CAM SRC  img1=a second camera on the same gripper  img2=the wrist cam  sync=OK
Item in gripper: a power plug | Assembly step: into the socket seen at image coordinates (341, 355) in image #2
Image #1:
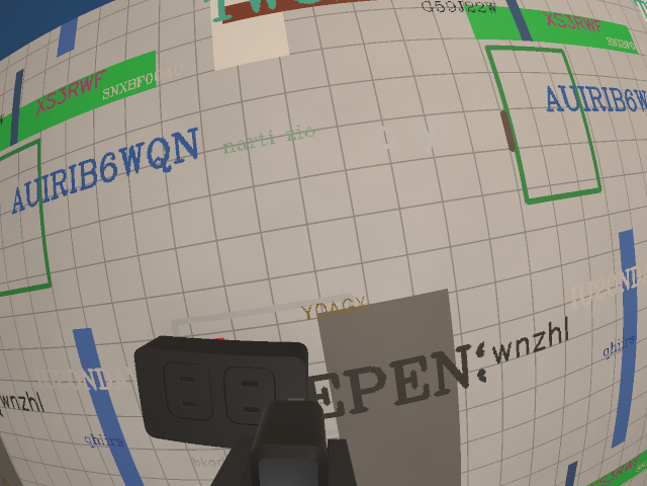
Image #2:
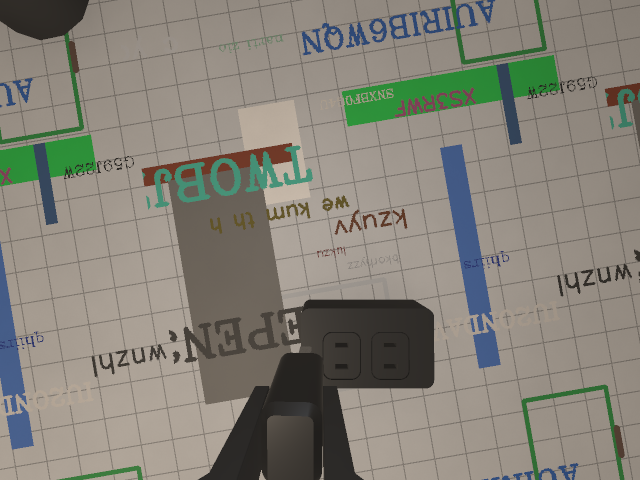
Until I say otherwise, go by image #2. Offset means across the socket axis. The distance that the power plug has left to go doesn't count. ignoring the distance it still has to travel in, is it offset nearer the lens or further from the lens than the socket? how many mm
nearer the lens, 3.4 mm

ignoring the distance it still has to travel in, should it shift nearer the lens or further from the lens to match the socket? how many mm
further from the lens, 3.4 mm

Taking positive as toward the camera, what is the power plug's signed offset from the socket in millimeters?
+3.4 mm

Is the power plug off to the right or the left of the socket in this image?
The left

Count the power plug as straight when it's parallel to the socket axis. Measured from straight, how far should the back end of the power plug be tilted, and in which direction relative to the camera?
3.1°, toward the camera

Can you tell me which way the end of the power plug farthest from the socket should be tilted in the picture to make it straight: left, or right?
Right
